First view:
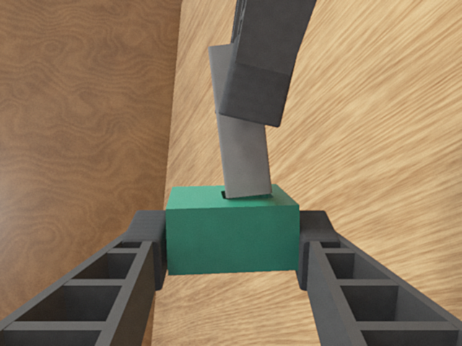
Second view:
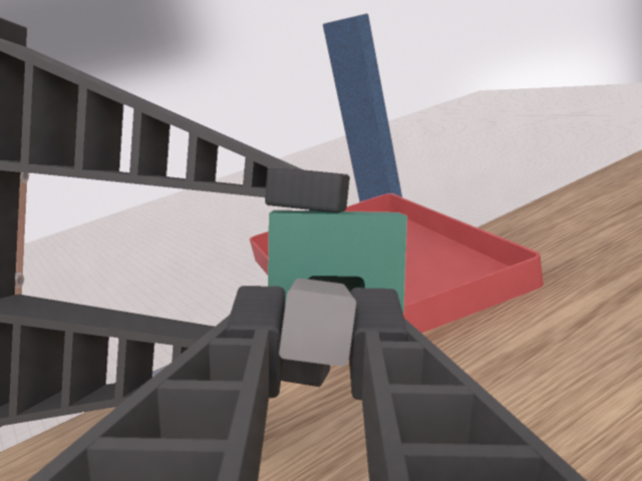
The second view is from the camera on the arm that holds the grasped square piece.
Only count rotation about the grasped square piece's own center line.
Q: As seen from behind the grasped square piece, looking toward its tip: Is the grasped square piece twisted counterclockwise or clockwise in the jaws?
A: clockwise

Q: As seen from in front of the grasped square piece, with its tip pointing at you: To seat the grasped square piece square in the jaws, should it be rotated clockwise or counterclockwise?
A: clockwise

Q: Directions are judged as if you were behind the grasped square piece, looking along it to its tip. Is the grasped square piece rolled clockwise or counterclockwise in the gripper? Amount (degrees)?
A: 6.4° clockwise
